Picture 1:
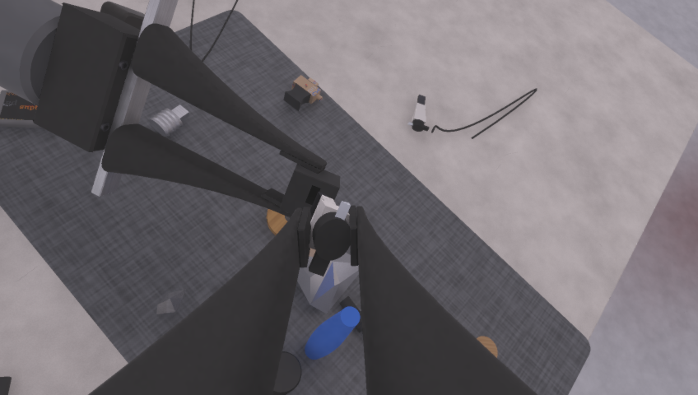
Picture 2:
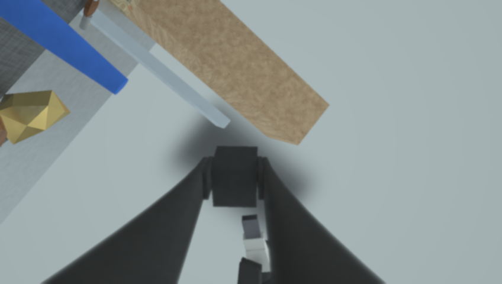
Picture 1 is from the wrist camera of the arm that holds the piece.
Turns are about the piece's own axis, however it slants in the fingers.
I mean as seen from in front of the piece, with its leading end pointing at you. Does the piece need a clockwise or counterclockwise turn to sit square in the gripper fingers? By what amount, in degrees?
clockwise, 25°
